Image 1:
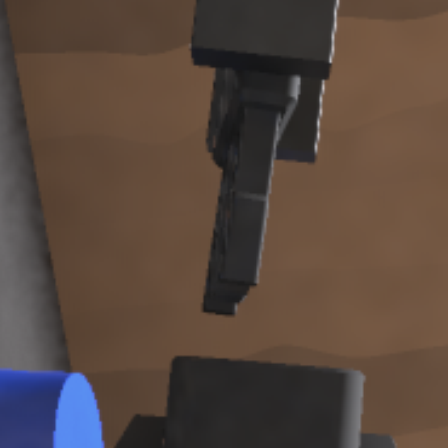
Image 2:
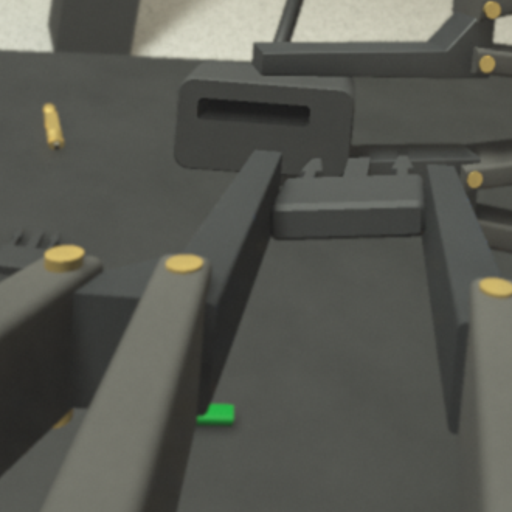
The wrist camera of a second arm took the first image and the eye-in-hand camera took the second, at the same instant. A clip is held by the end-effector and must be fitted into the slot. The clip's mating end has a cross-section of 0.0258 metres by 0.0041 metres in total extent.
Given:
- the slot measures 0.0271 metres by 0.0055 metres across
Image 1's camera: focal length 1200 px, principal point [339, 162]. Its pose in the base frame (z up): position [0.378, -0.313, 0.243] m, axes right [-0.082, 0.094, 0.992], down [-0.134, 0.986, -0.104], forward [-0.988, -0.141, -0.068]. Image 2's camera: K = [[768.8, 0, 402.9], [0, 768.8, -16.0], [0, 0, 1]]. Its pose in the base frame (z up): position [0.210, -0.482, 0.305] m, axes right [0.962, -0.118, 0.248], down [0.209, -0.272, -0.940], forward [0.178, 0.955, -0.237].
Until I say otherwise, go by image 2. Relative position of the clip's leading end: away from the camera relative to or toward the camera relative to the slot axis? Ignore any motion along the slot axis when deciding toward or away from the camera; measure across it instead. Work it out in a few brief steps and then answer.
Image 2: leading end at [359, 165], slot at [253, 112]
Image 1: leading end at [227, 298], slot at [296, 373]
Let g be the gap along the axis, d the offset away from image 2's camera, and s the offset to the right in image 2
s ≈ 27.3 mm
In image 2 it looks 1.0 mm out along the axis: 0.28 g + 0.93 d - 0.24 s = 1.0
In image 1 it looks 7.7 mm out along the axis: 1.0 g + 0.04 s = 7.7
Solving: g = 6.6 mm, d = 6.1 mm
Answer: away
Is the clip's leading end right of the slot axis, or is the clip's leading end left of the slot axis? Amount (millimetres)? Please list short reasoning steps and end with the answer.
Leading end at [359, 165], slot at [253, 112]
Gap along the axis ≈ 6.6 mm
Pushed straight in, it lands at [359, 157]
Its miss has a component of 112.2 px right
Scale that way ≈ 4.11 px/mm
Offset = 112.2 / 4.11 = 27.3 mm
Answer: 27.3 mm right
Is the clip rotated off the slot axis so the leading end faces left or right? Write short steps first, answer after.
Leading end at [359, 165]
30 mm back along its center line: [350, 208]
If it were straight, that would be at [361, 215]
The difference has a component of 12.6 px left
At about 5.01 px/mm, that's 12.6 / 5.01 = 2.5 mm
Its rear end leans asin(2.5 / 30) = 5° that way, so its leading end points right
Answer: right
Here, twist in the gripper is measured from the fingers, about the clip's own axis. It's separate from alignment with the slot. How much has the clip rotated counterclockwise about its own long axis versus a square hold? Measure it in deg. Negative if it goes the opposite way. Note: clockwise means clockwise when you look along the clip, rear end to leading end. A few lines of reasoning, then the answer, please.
Across its leading end, its midline runs from [311, 167] to [408, 164]
Square in the fingers, that would run from [311, 161] to [408, 170]
So it's rolled about 7° counterclockwise
Answer: 7
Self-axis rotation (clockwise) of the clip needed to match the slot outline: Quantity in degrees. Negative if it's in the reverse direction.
7
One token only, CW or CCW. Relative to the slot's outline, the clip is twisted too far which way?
CCW
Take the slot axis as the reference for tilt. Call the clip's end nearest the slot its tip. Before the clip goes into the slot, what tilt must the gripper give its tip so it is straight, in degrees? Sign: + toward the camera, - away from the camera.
+2°
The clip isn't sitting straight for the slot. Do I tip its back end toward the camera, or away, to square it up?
Away
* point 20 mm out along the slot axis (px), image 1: [309, 227]
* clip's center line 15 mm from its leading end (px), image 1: [245, 173]
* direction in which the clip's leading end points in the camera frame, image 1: [-0.11, 0.95, -0.30]
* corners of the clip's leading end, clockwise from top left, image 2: [310, 158], [408, 155], [408, 172], [311, 175]
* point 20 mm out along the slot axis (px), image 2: [242, 136]
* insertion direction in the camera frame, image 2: [-0.07, -0.09, 0.99]
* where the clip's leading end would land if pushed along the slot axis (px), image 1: [221, 357]
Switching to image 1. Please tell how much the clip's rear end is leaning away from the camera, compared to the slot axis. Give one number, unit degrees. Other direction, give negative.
5
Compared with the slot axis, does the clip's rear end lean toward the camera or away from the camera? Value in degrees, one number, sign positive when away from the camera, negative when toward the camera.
5
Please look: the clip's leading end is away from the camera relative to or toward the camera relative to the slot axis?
toward
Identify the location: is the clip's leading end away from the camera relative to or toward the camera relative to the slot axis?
toward
